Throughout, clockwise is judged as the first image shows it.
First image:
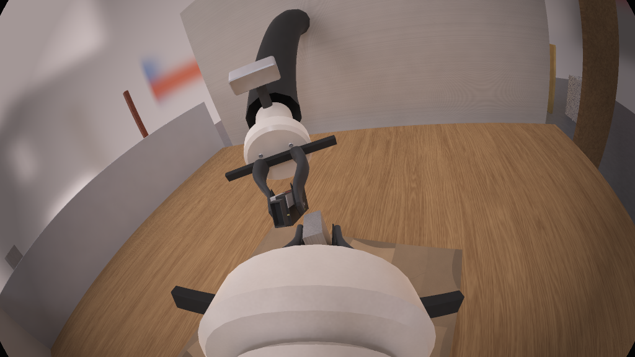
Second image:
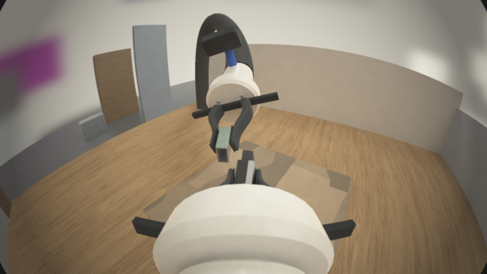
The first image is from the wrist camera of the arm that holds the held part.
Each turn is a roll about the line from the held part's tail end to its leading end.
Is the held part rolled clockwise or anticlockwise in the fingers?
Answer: anticlockwise

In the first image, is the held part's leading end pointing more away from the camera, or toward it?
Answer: away

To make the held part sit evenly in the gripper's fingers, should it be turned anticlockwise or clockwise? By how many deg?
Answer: clockwise, 20°
